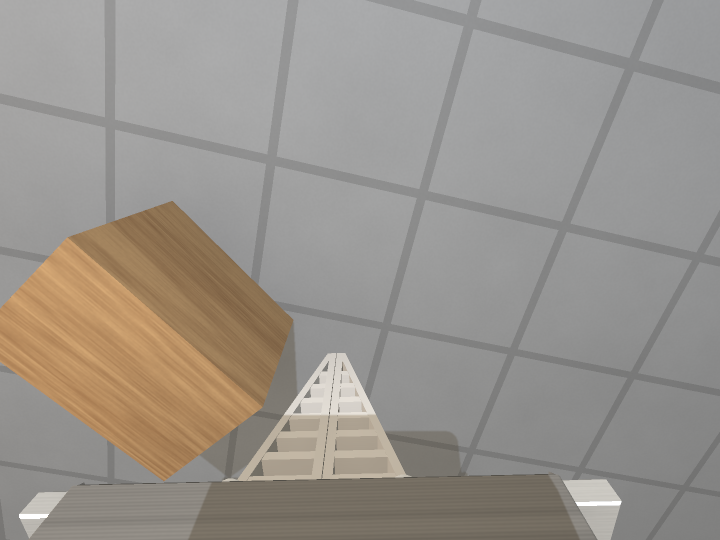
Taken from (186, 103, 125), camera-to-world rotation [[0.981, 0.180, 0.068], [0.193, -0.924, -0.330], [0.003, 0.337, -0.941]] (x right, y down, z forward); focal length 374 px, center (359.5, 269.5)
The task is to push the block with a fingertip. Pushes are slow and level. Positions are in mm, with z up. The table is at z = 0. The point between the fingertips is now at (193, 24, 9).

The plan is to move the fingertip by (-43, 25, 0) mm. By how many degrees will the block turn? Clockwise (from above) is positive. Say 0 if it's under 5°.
-33

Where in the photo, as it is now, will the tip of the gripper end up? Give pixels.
(224, 283)

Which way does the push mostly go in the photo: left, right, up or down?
left

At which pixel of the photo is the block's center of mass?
(168, 327)

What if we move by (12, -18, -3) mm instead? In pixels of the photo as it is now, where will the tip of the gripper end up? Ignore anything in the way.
(360, 405)
